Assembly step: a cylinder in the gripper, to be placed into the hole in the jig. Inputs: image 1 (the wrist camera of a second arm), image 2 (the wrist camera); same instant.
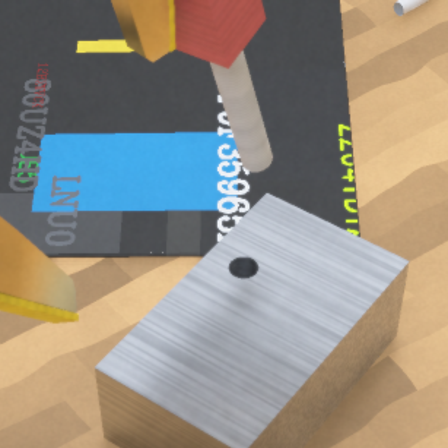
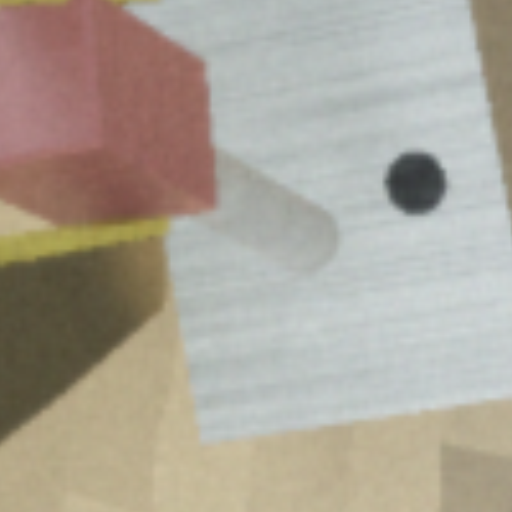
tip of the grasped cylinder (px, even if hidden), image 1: (257, 161)
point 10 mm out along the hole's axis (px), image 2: (377, 189)
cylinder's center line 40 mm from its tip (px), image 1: (211, 6)
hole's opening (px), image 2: (415, 183)
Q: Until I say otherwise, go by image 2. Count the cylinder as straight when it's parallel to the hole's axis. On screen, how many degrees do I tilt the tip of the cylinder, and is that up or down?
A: 15°, up
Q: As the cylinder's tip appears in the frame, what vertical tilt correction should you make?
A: Tip tilted up
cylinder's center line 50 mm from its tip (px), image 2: (43, 94)
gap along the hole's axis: 26.0 mm
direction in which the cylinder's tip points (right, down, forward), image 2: [0.36, 0.31, 0.88]
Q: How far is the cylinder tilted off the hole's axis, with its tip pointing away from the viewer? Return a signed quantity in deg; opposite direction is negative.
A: 4
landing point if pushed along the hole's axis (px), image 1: (254, 259)
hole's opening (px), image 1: (243, 267)
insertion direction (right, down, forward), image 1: [0.05, 0.59, 0.80]
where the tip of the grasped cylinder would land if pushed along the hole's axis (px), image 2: (416, 218)
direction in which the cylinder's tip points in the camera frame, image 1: [0.26, 0.43, 0.87]
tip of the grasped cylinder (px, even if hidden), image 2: (309, 241)
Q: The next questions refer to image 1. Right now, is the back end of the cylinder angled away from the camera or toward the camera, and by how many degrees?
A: Toward the camera, 11 degrees
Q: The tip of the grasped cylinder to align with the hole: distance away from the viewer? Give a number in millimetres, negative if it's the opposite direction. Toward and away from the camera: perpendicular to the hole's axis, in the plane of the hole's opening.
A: -2.4
